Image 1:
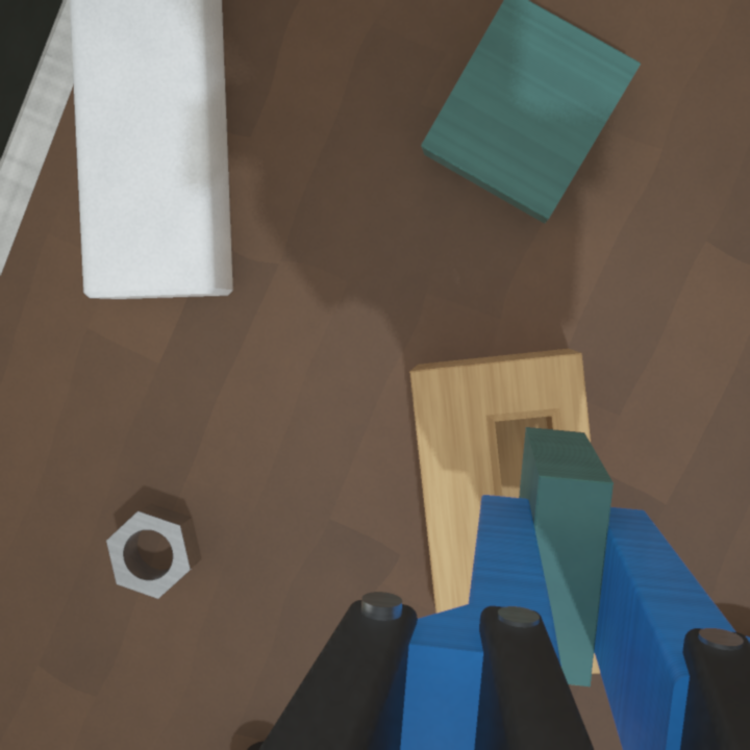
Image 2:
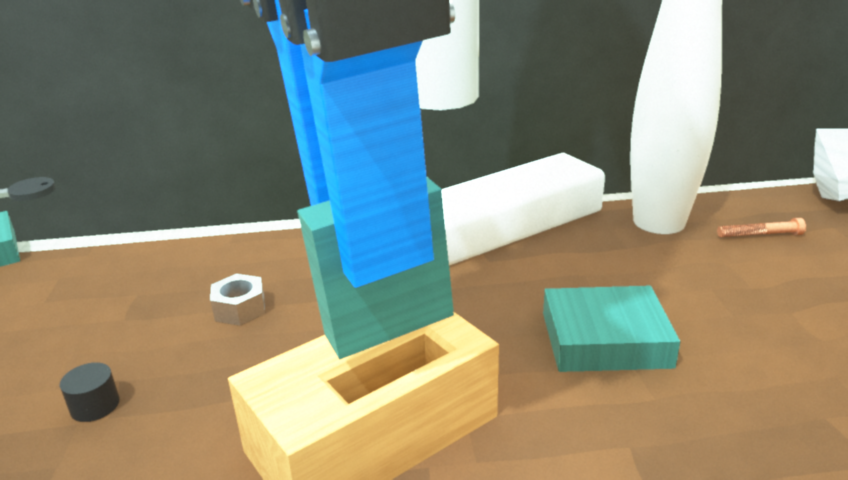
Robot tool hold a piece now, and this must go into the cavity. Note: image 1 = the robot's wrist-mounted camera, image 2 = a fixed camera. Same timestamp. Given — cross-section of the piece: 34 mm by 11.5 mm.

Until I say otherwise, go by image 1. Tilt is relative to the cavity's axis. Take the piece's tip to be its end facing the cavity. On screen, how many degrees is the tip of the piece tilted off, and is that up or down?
4°, up

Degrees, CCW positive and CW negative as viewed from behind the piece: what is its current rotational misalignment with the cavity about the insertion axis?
-11°

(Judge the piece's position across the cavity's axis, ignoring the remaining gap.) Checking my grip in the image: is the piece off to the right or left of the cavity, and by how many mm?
Right, 2.1 mm

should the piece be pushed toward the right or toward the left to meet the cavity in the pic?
toward the left
